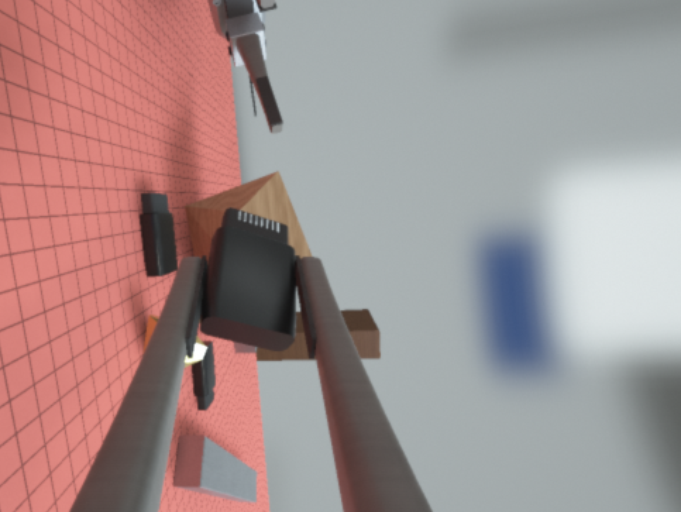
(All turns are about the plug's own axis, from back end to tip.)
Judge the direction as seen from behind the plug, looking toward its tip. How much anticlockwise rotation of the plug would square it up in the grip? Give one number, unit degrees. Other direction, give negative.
+21
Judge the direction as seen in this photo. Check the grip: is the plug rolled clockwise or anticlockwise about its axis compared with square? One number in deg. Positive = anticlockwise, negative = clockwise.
-21
